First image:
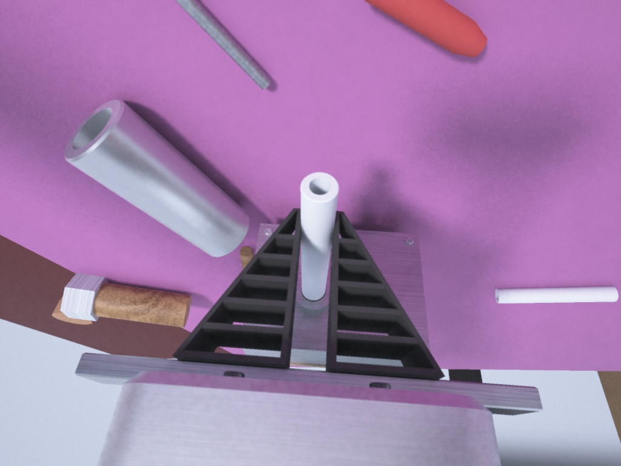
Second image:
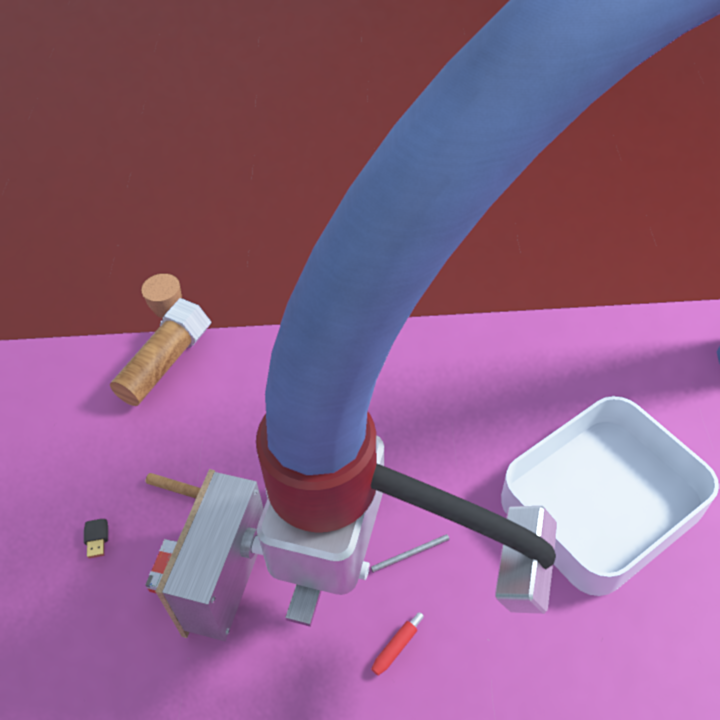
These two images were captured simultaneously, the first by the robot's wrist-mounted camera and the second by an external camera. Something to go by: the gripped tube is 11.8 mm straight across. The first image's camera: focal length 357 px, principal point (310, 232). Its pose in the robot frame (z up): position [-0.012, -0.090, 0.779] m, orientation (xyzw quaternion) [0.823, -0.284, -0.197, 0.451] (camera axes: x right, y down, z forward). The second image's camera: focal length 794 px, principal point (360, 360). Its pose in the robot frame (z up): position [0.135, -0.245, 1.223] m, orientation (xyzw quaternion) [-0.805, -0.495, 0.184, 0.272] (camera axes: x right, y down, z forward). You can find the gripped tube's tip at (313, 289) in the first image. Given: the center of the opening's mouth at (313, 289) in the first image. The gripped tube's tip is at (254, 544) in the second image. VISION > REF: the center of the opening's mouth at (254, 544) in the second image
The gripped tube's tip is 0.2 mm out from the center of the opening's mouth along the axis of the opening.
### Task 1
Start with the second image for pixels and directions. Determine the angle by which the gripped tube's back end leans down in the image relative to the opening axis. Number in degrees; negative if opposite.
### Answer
0

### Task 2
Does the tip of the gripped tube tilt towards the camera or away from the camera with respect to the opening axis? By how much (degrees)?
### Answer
0 degrees

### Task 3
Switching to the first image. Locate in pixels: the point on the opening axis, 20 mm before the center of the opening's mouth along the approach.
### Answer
(314, 272)

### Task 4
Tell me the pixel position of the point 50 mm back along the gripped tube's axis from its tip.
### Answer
(316, 238)

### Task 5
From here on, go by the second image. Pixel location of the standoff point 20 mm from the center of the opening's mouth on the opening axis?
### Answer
(281, 550)

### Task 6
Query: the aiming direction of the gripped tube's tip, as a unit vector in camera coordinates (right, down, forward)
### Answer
[-0.97, -0.19, 0.18]

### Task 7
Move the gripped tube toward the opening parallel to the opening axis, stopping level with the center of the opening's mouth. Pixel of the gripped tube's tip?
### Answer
(254, 544)

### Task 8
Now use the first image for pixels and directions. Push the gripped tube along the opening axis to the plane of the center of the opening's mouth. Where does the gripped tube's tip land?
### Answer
(313, 289)
